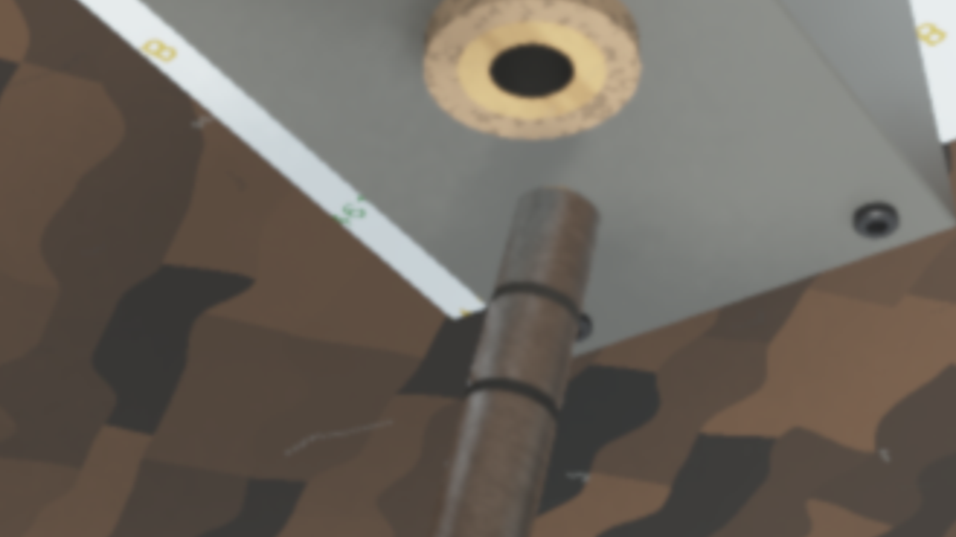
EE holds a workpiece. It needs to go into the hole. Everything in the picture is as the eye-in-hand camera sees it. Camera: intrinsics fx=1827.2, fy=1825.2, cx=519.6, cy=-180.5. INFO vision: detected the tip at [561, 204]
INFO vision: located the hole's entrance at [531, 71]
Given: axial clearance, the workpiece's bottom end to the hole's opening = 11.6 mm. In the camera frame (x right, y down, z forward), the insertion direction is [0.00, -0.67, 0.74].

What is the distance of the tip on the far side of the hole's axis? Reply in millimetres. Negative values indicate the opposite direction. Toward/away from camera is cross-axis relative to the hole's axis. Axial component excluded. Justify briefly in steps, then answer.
Tip at [561, 204], hole at [531, 71]
Gap along the axis ≈ 11.6 mm
Pushed straight in, it lands at [559, 81]
Its miss has a component of 10.5 px away from the camera
Scale that way ≈ 8.38 px/mm
Offset = 10.5 / 8.38 = 1.3 mm
Answer: 1.3
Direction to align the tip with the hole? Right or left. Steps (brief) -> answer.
Tip at [561, 204], hole at [531, 71]
Gap along the axis ≈ 11.6 mm
Pushed straight in, it lands at [559, 81]
Its miss has a component of 27.0 px right
Scale that way ≈ 12.9 px/mm
Offset = 27.0 / 12.9 = 2.1 mm
Answer: left
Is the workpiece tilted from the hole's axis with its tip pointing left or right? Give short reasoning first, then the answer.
Tip at [561, 204]
20 mm back along its center line: [500, 451]
If it were straight, that would be at [566, 458]
The difference has a component of 66.5 px left
At about 15.39 px/mm, that's 66.5 / 15.39 = 4.3 mm
Its back end leans asin(4.3 / 20) = 12° that way, so its tip points right
Answer: right
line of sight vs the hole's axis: 50°
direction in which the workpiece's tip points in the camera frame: [0.22, -0.65, 0.73]
